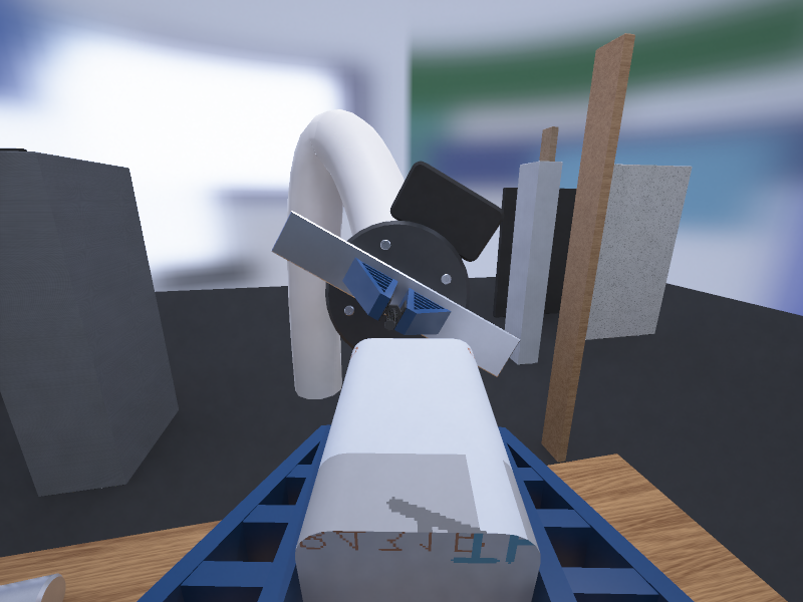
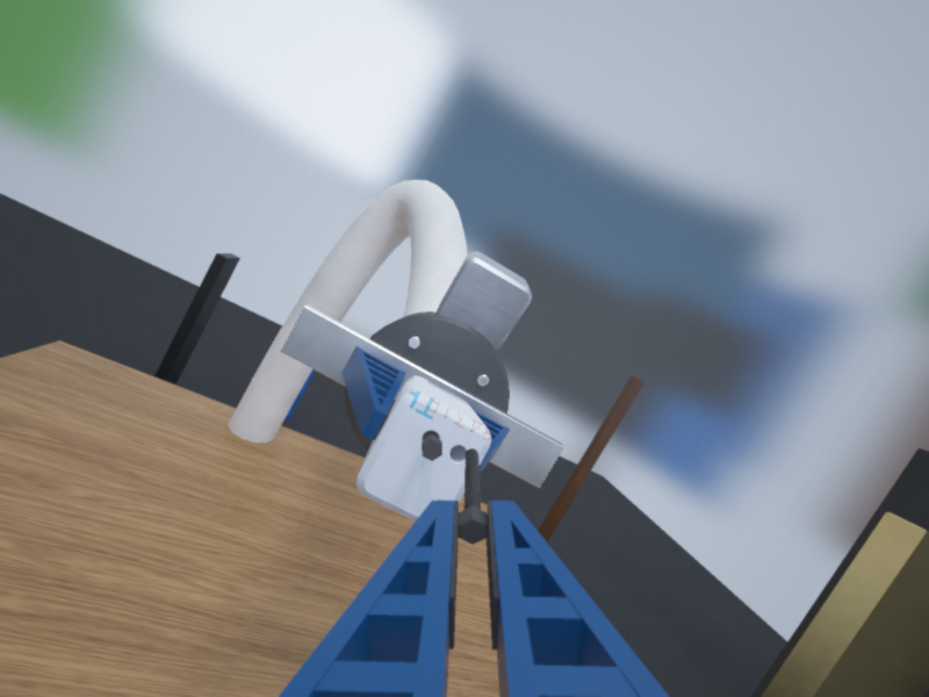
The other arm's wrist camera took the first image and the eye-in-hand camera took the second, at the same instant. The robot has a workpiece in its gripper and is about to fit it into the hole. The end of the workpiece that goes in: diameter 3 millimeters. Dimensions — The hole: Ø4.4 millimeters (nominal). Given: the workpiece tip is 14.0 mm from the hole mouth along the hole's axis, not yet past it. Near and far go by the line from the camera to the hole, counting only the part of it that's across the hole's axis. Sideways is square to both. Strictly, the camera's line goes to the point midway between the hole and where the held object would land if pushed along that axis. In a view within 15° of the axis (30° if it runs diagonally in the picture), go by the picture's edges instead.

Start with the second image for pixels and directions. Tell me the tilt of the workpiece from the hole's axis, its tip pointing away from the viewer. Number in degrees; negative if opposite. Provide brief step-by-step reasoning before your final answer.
Tip at (471, 454)
20 mm back along its center line: (472, 515)
If it were straight, that would be at (488, 488)
The difference has a component of 19.4 px away from the viewer
At about 5.8 px/mm, that's 19.4 / 5.8 = 3.3 mm
Its back end leans asin(3.3 / 20) = 9° that way, so its tip points toward the viewer
So: -9
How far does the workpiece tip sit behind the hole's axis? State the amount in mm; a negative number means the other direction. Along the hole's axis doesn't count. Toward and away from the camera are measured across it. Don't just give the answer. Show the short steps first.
The second image: tip at (471, 454), hole at (458, 454)
The first image: tip at (390, 325), hole at (384, 369)
Let g be the gap along the axis, d the offset away from the second image's camera, and s the offset to the right in the second image
s ≈ 2.9 mm
In the second image it looks 1.0 mm out along the axis: 0.3 g + 0.95 d - 0.04 s = 1.0
In the first image it looks 11.4 mm out along the axis: 0.56 g - 0.59 d + 0.58 s = 11.4
Solving: g = 13.9 mm, d = -3.2 mm
So: -3.2
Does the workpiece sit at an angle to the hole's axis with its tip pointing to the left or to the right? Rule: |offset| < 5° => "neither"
Right
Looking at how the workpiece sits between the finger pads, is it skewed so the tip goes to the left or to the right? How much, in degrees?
0°
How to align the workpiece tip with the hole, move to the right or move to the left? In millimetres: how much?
2.9 mm left
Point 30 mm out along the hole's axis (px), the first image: (390, 314)
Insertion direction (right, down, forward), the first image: [-0.02, 0.38, -0.92]
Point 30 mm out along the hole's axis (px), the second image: (476, 503)
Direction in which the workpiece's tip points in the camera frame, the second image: [0.01, -0.26, 0.97]
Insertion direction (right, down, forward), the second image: [-0.12, -0.02, 0.99]
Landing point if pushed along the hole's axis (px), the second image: (464, 438)
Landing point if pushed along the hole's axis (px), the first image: (387, 353)
